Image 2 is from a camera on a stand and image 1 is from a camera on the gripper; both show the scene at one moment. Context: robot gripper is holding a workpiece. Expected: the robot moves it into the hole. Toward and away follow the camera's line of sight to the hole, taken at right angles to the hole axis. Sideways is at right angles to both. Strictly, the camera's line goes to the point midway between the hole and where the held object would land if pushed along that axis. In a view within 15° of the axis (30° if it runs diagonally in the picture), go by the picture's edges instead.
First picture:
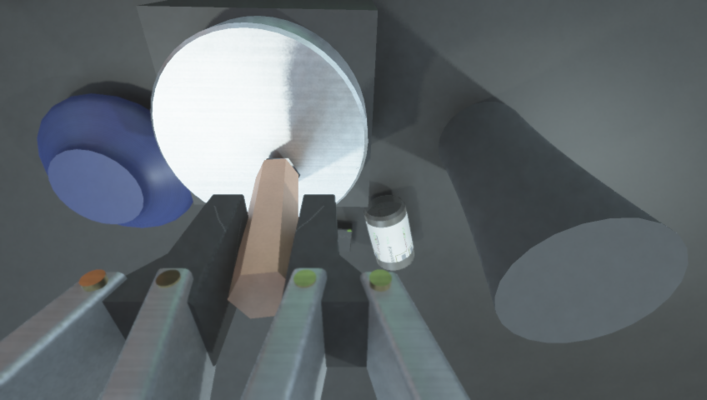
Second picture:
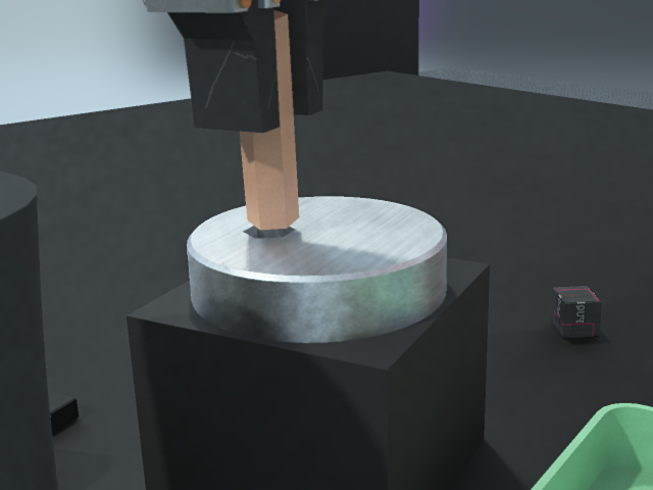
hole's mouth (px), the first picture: (279, 174)
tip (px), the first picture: (277, 175)
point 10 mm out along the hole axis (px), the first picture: (274, 187)
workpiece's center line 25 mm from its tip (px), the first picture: (273, 209)
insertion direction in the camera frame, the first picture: [0.00, -0.56, 0.83]
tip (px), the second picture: (273, 219)
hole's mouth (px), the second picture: (269, 230)
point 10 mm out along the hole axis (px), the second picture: (267, 200)
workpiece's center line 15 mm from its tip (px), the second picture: (270, 174)
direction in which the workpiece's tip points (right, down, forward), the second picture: [0.04, 0.89, 0.46]
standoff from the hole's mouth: 4.0 mm
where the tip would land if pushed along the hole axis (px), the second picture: (274, 231)
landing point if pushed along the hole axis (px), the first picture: (279, 170)
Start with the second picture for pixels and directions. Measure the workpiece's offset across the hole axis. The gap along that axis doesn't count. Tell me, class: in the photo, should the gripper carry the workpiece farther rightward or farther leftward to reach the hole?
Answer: It should carry it farther leftward.
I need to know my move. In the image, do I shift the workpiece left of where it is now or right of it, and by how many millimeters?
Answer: Left of it, 1.5 mm
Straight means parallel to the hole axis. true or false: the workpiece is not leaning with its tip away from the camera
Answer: false
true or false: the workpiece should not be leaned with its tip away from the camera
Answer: true
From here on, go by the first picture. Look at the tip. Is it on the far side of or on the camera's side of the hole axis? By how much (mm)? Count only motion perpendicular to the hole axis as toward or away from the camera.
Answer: 1.6 mm to the camera's side
